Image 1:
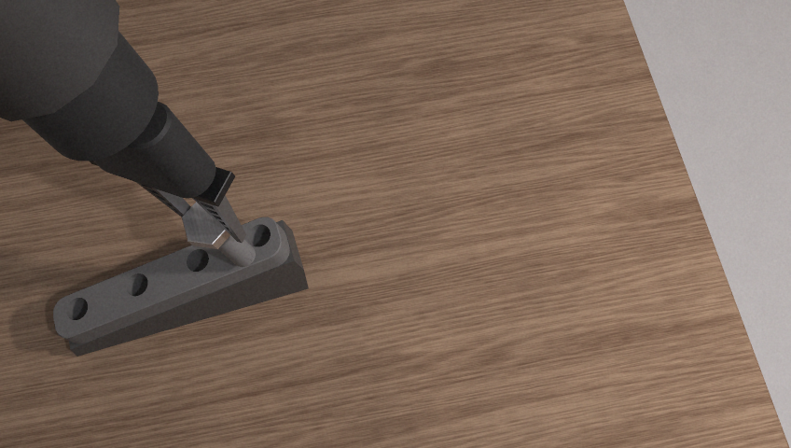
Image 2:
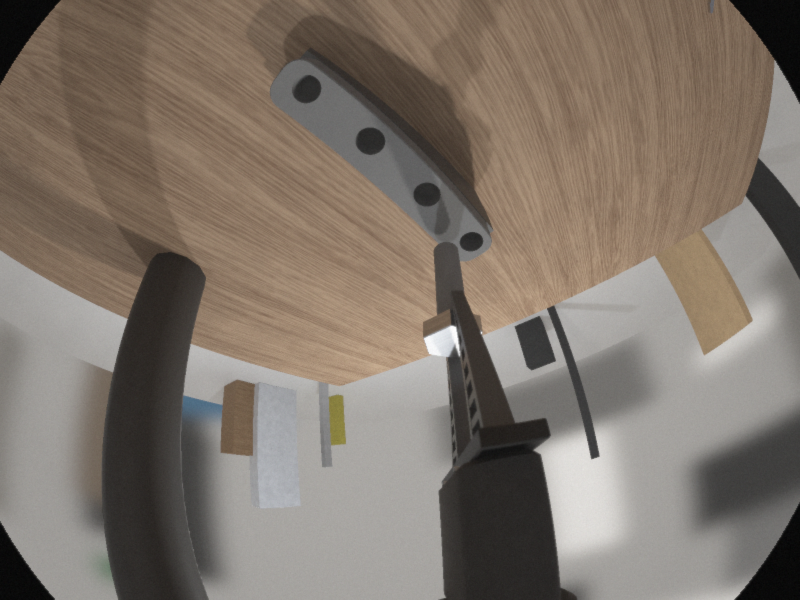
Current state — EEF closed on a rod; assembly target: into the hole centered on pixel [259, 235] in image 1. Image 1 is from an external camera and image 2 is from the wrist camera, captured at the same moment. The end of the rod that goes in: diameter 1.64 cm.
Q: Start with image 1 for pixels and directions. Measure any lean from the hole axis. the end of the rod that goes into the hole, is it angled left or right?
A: left
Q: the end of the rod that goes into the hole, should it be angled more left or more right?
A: right
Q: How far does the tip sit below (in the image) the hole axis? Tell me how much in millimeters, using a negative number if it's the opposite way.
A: +17
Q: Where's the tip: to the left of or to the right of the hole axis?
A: left
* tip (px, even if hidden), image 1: (244, 256)
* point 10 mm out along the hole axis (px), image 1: (253, 230)
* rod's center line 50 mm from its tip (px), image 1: (218, 232)
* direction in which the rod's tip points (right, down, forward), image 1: [0.19, 0.34, 0.92]
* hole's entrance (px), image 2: (471, 241)
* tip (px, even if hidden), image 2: (445, 249)
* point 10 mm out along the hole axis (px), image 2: (473, 250)
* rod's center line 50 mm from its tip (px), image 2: (451, 309)
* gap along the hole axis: 8 mm
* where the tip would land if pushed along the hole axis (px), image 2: (444, 242)
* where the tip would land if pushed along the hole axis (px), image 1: (249, 260)
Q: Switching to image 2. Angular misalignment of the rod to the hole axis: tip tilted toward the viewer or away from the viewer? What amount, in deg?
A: toward, 3 degrees
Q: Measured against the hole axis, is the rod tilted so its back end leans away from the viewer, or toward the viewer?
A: away
